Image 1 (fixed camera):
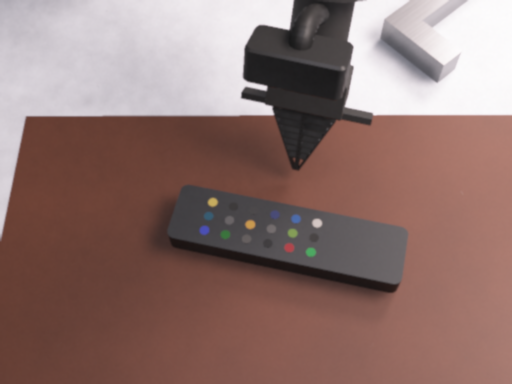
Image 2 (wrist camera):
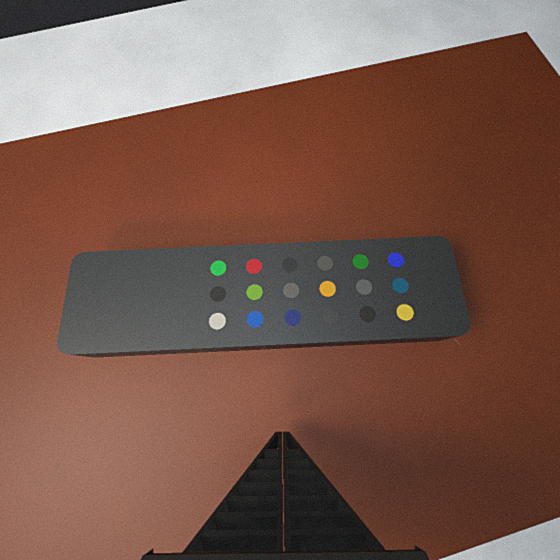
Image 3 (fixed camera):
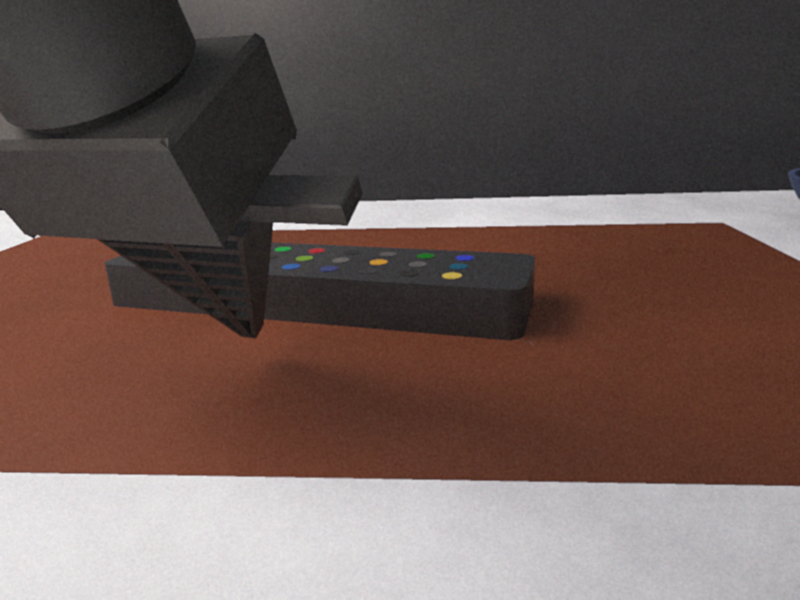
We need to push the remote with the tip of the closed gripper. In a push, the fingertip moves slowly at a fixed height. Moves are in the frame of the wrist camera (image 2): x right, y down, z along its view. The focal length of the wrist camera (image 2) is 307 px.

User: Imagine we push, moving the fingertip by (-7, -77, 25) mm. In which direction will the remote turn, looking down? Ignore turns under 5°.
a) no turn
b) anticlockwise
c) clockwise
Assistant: b

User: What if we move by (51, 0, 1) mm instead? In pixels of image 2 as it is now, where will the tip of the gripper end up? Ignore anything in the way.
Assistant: (409, 437)
